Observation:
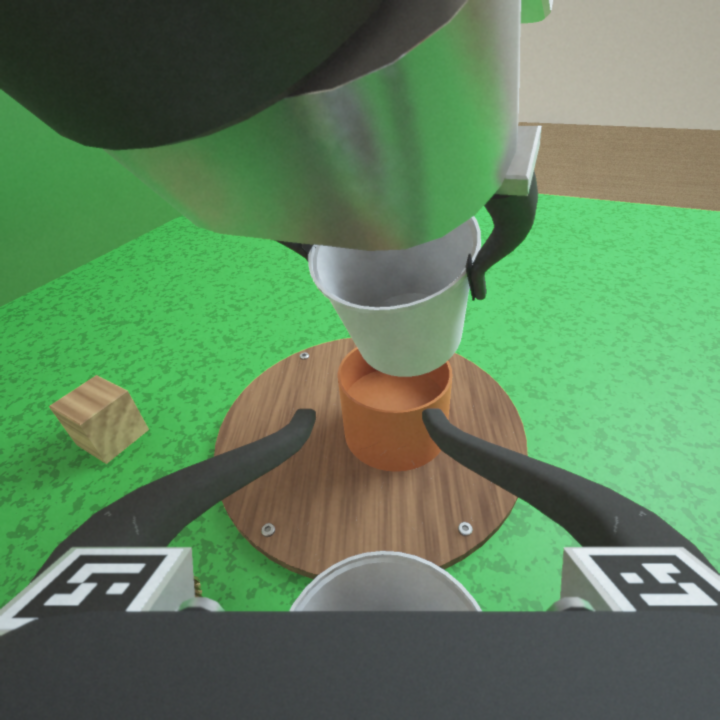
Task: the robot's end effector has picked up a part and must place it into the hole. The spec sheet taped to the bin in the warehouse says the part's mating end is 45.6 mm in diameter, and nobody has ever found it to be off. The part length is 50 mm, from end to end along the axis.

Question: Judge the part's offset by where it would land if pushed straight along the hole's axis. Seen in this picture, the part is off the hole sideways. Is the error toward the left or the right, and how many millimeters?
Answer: Toward the right, 6.4 mm

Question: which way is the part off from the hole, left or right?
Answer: right

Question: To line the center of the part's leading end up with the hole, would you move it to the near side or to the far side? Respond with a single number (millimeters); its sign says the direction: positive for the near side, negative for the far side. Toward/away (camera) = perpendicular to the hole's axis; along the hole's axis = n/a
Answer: -0.2

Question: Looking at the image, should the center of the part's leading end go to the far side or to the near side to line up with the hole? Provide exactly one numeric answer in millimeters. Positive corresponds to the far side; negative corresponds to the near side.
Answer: 0.2

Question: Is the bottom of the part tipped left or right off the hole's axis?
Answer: Right

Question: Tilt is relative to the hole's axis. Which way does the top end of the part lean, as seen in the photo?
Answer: Left

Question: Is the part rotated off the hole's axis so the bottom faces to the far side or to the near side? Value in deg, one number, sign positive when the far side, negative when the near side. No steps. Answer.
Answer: 16

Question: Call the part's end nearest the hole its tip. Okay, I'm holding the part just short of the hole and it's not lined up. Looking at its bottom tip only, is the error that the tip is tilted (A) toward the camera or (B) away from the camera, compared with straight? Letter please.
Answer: B
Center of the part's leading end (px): [408, 332]
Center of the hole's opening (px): [394, 371]
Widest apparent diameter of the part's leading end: 105 px
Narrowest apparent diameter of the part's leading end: 82 px
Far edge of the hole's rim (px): [394, 338]
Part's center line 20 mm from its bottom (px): [402, 301]
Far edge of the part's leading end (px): [406, 293]
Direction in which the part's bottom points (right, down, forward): [0.20, 0.55, 0.81]
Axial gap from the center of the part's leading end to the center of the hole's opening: 22.7 mm
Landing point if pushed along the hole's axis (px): [408, 371]
